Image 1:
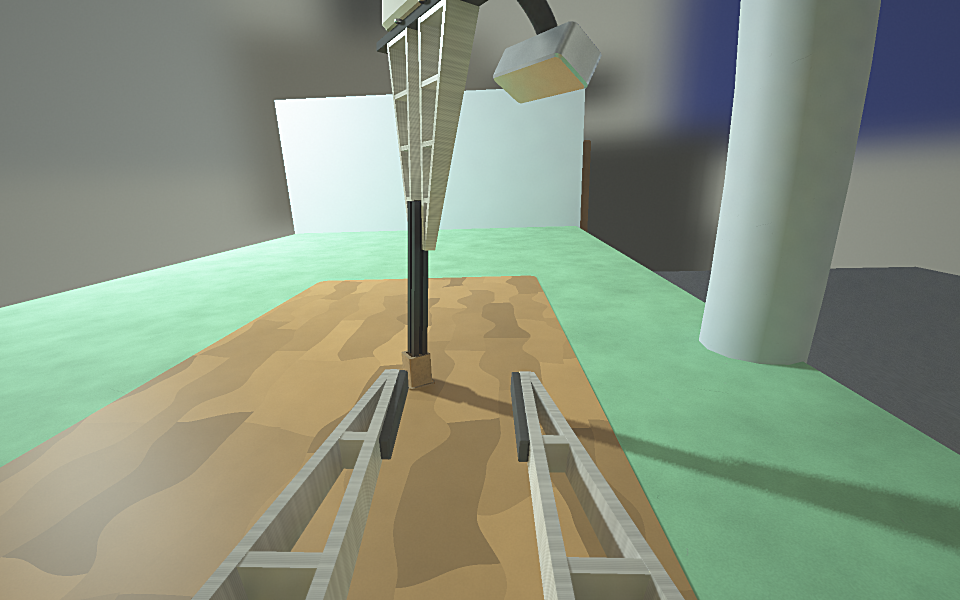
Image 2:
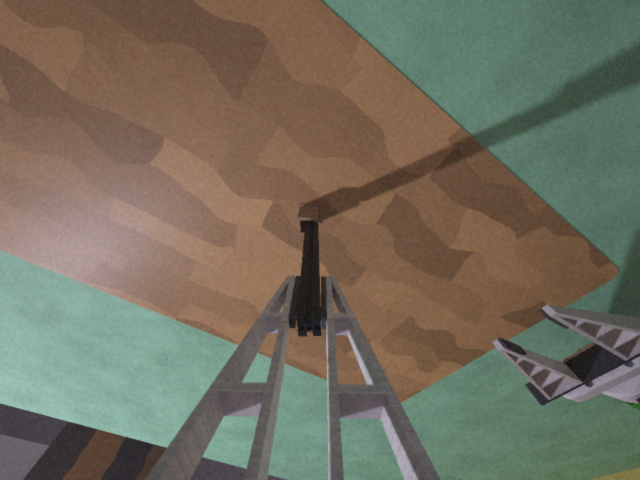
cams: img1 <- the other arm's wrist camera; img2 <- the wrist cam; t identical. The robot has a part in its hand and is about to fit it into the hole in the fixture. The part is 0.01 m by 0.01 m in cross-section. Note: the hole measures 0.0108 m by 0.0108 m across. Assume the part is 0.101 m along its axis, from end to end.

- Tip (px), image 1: (417, 352)
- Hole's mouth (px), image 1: (415, 353)
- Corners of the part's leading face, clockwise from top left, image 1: (407, 351), (420, 349), (427, 354), (414, 356)
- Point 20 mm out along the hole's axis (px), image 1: (413, 325)
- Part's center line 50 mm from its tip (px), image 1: (417, 281)
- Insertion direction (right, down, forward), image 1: [0.03, 0.96, 0.29]
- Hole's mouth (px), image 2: (307, 226)
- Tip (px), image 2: (312, 228)
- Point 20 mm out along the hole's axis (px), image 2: (305, 239)
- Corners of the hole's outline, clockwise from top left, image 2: (300, 220), (313, 220), (313, 232), (300, 232)
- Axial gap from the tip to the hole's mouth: 1 mm
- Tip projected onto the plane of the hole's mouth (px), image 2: (312, 227)
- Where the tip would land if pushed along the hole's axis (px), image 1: (417, 354)
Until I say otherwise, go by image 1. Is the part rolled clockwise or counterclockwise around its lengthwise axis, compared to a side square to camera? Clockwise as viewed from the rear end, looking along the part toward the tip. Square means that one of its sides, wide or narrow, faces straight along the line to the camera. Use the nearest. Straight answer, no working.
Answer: Counterclockwise
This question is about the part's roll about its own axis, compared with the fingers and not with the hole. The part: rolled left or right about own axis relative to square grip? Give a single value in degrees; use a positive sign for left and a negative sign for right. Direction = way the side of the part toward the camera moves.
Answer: -2
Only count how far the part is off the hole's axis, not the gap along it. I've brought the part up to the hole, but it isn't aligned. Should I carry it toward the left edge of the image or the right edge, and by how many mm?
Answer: The left edge, 1 mm
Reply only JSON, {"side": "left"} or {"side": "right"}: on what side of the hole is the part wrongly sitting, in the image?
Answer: {"side": "right"}
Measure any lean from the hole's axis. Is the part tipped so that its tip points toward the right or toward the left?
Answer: Its tip points toward the left.
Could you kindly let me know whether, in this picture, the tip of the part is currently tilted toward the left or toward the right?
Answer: The tip is tilted toward the left.
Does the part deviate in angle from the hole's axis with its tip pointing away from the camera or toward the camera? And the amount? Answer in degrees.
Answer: Away, 1°
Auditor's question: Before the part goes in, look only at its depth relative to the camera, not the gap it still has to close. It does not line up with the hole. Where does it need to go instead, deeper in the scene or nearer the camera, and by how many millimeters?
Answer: Deeper in the scene, 4 mm
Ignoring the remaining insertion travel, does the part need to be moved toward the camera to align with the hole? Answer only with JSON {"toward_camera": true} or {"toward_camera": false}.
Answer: {"toward_camera": false}
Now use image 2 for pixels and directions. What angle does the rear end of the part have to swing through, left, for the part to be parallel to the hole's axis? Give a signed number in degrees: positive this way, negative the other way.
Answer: 2
